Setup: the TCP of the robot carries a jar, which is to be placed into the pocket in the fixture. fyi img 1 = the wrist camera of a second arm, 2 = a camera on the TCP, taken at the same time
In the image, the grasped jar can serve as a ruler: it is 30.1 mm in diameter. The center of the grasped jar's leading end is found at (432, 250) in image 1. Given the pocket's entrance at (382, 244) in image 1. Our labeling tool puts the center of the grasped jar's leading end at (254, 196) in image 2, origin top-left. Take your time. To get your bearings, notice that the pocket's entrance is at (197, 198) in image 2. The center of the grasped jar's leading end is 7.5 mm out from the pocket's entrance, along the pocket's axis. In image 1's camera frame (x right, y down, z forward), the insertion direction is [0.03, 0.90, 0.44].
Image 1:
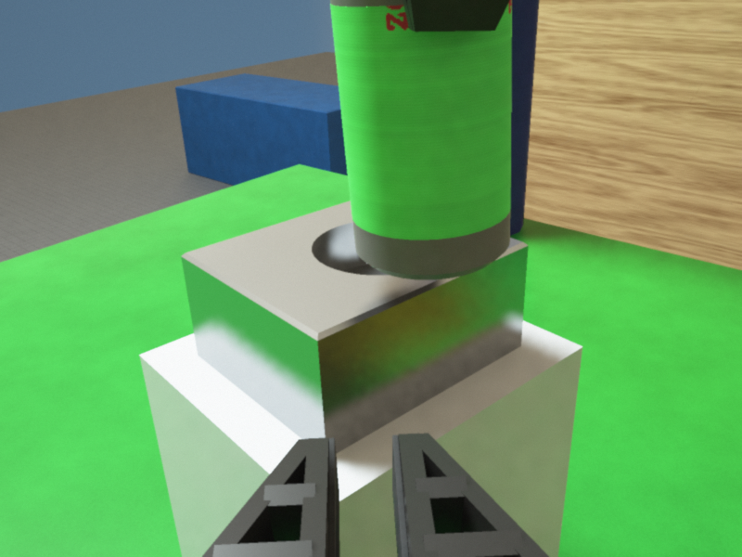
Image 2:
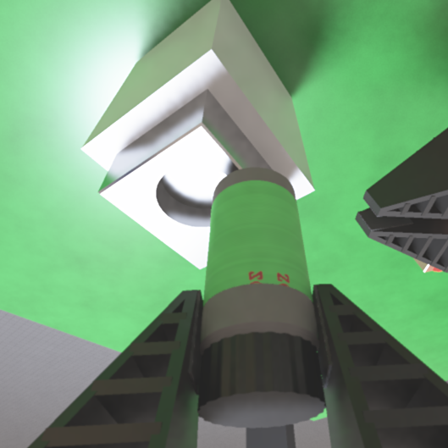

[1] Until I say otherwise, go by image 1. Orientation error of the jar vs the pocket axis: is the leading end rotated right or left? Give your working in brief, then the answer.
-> Leading end at (432, 250)
30 mm back along its center line: (424, 96)
If it were straight, that would be at (433, 95)
The difference has a component of 8.4 px left
At about 5.64 px/mm, that's 8.4 / 5.64 = 1.5 mm
Its back end leans asin(1.5 / 30) = 3° that way, so its leading end points right
=> right

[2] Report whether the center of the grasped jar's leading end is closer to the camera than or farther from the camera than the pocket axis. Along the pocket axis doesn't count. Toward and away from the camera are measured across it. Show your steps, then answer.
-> Image 1: leading end at (432, 250), pocket at (382, 244)
Image 2: leading end at (254, 196), pocket at (197, 198)
Let g be the gap along the axis, d the offset away from image 1's camera, and s the offset to the right in image 1
s ≈ 10.5 mm
In image 1 it looks -1.4 mm out along the axis: 0.92 g + 0.39 d - 0.01 s = -1.4
In image 2 it looks 20.0 mm across the axis (right is positive): -1.0 d - 0.06 s = 20.0
Solving: g = 7.3 mm, d = -20.6 mm
=> closer
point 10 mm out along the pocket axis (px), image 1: (381, 203)
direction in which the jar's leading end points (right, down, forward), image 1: [0.08, 0.89, 0.44]
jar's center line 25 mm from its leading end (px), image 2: (256, 250)
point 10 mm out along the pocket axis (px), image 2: (195, 216)
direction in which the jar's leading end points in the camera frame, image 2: [-0.04, -0.71, 0.70]
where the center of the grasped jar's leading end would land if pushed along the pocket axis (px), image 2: (253, 183)
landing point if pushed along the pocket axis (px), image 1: (432, 284)

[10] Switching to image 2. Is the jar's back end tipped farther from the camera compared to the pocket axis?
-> yes

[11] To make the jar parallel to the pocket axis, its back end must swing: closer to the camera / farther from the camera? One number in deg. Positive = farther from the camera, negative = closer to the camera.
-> -3
